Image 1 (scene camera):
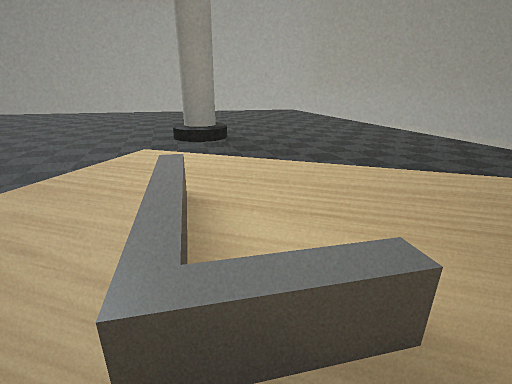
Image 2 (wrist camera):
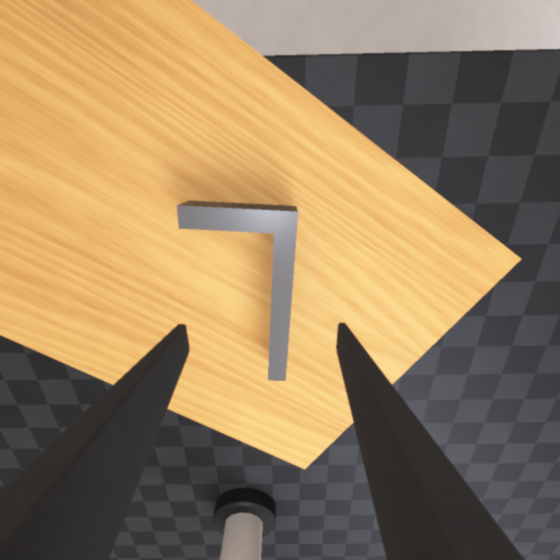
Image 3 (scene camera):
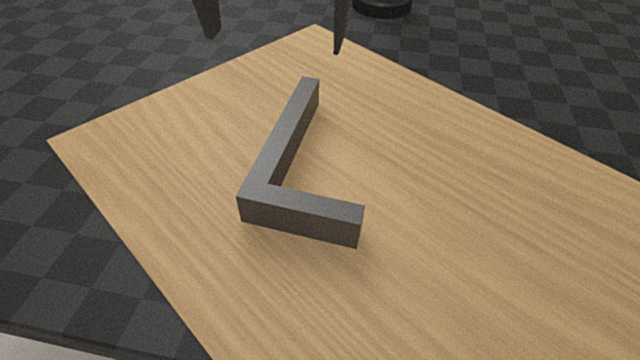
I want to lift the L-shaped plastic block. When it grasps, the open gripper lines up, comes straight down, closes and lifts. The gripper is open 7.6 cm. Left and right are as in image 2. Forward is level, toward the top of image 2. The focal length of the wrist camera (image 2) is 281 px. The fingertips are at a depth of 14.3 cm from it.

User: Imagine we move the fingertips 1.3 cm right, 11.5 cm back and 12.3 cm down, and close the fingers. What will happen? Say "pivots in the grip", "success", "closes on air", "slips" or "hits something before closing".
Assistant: success

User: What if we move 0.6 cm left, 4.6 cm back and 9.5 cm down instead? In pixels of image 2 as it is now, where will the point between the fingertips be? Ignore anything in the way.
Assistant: (263, 319)

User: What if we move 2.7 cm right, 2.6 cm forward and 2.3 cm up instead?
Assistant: (325, 314)
